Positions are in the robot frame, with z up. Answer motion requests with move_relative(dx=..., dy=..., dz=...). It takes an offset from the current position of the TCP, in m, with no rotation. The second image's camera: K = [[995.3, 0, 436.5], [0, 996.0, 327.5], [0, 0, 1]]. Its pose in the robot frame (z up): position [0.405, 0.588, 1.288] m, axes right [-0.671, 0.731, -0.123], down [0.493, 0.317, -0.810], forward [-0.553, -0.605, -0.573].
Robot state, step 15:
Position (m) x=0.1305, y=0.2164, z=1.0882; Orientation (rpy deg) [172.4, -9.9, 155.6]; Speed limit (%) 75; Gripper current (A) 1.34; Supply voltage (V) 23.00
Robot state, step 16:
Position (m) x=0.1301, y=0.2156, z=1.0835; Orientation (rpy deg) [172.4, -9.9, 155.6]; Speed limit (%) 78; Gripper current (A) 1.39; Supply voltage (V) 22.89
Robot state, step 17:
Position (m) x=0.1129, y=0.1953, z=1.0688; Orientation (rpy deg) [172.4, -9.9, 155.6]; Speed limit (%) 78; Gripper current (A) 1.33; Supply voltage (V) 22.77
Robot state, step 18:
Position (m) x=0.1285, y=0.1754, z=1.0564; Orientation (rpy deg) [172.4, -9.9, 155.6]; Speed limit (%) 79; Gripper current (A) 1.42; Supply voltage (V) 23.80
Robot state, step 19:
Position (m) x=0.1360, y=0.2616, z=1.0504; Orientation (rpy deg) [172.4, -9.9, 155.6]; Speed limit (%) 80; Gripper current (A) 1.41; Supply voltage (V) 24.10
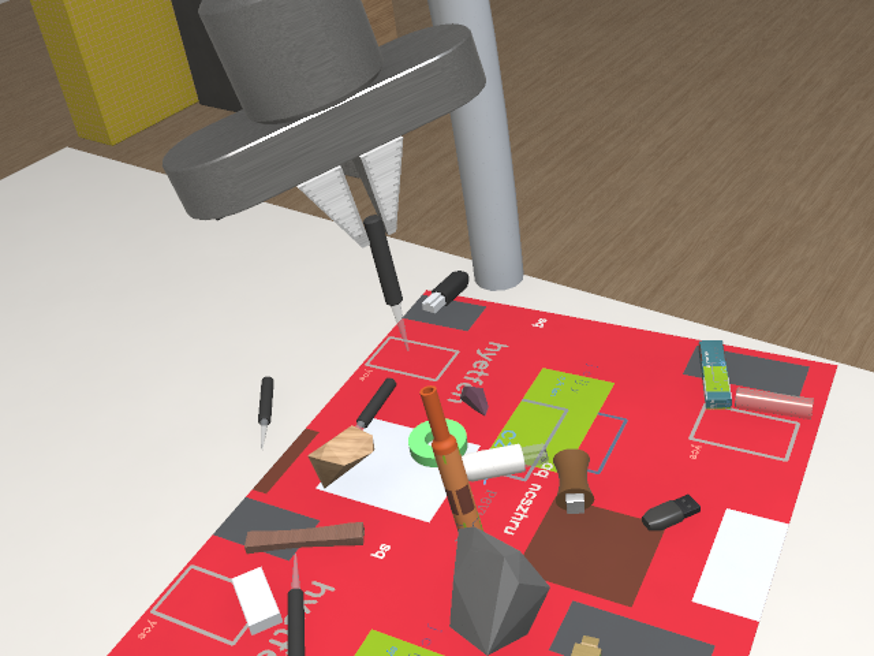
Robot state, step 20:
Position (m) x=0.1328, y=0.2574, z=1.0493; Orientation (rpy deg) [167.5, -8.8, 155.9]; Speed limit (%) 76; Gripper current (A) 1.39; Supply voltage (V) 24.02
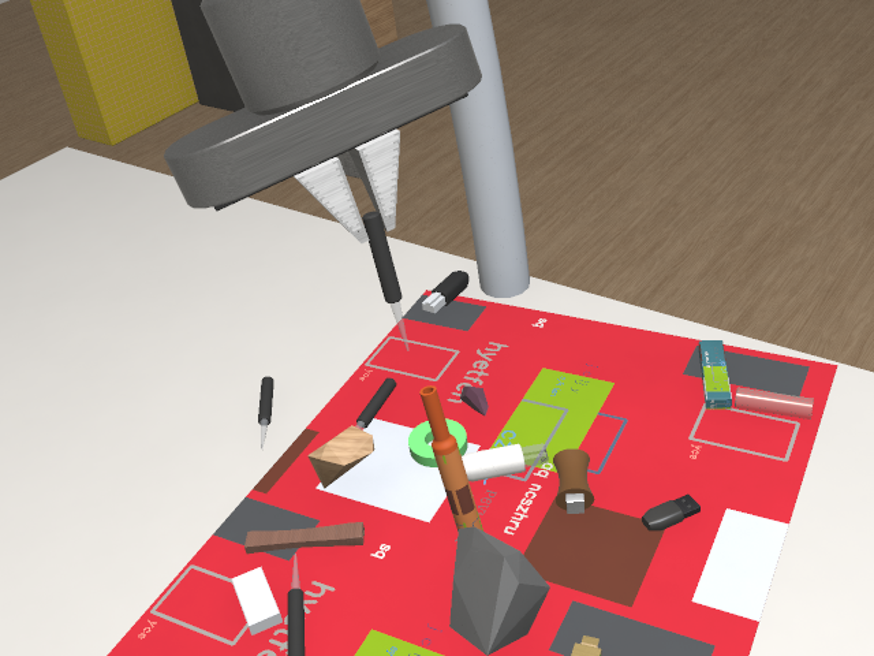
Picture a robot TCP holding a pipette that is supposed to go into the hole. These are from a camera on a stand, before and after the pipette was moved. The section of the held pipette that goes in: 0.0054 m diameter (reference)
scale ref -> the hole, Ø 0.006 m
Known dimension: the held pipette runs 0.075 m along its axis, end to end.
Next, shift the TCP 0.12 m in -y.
move_relative(dx=0.0000, dy=-0.1200, dz=0.0000)
